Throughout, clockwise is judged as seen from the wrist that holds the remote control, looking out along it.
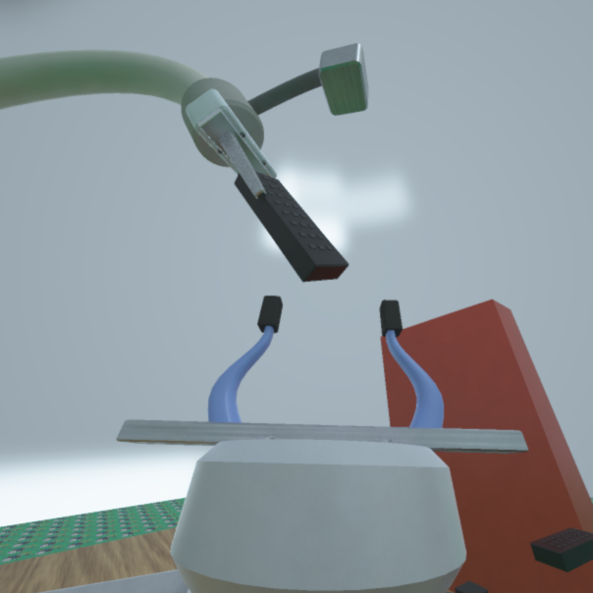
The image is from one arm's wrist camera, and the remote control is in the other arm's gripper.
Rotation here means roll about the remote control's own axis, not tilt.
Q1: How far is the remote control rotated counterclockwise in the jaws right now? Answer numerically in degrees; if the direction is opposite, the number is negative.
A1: -27.6

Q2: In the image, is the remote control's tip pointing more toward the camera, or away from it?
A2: Toward
